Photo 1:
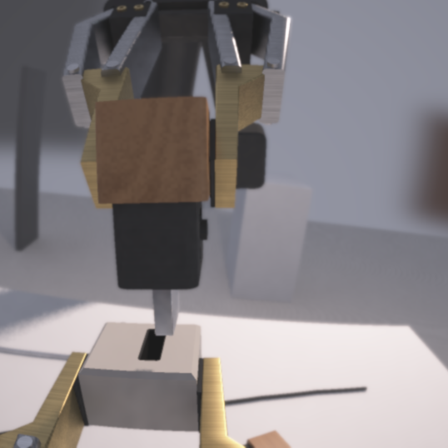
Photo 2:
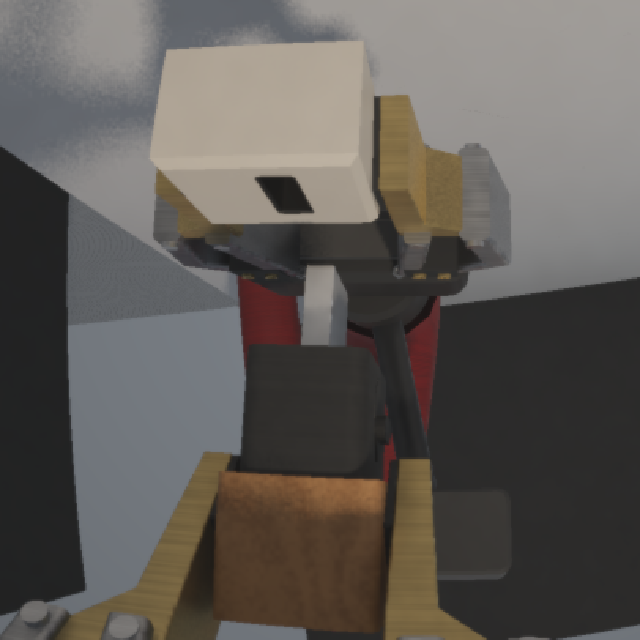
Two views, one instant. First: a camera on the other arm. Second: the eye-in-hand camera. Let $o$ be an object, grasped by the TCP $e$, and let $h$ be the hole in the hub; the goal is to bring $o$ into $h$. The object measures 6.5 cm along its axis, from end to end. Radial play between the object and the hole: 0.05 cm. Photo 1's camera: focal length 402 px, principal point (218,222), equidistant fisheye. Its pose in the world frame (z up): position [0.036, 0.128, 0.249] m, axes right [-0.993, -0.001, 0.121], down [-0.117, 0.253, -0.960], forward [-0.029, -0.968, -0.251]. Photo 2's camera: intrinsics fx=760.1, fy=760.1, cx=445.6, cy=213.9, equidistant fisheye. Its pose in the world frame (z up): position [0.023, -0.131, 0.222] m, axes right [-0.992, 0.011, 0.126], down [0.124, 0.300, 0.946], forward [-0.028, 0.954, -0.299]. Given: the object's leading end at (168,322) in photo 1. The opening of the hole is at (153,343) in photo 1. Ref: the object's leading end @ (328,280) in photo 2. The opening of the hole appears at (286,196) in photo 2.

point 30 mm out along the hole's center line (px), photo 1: (147,264)
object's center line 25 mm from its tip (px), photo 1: (164,245)
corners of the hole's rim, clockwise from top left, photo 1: (148,329), (165,329), (158,360), (139,359)
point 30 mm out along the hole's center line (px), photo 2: (278,349)
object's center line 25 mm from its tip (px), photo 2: (321,404)
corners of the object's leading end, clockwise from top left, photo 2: (307,265), (334,266), (347,294), (323,293)
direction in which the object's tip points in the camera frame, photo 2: [0.01, -0.92, 0.38]
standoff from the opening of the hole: 14.4 mm
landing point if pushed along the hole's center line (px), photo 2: (331,212)
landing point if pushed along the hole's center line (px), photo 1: (170,360)

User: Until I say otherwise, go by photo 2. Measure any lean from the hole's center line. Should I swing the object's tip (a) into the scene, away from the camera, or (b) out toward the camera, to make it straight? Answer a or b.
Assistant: b

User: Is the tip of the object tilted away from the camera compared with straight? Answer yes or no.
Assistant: yes

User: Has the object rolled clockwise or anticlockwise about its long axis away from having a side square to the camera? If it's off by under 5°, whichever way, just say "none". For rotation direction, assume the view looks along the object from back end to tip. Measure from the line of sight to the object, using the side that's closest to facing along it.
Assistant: anticlockwise

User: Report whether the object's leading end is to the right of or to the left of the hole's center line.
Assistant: right

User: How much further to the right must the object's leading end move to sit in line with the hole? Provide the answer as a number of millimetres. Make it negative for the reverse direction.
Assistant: -9.3

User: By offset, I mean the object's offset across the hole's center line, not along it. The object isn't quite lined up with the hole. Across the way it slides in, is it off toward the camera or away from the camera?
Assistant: away

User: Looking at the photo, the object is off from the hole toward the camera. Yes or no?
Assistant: No

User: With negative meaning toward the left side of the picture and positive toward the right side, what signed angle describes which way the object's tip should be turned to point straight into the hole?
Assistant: -1.8°

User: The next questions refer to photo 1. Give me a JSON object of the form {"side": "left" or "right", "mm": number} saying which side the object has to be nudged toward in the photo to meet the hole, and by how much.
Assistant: {"side": "left", "mm": 5.5}

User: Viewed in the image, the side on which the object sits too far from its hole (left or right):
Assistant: Right
